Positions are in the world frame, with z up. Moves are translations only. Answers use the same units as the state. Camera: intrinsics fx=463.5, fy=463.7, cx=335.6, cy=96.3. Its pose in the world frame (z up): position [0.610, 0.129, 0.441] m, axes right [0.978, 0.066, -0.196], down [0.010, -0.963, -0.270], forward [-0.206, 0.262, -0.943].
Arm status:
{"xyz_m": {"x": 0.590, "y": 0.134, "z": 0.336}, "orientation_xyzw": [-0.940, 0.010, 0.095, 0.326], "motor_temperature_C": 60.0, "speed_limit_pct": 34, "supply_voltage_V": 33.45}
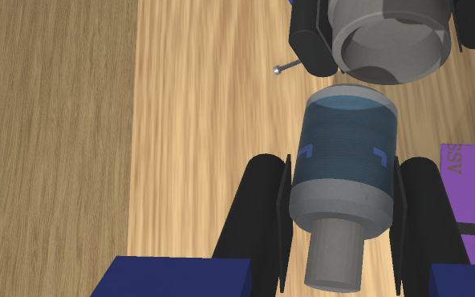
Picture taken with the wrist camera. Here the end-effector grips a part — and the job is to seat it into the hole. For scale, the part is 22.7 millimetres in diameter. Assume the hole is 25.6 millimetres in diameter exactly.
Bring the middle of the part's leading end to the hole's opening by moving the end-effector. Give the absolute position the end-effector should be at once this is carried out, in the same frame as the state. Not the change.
{"x": 0.599, "y": 0.148, "z": 0.335}
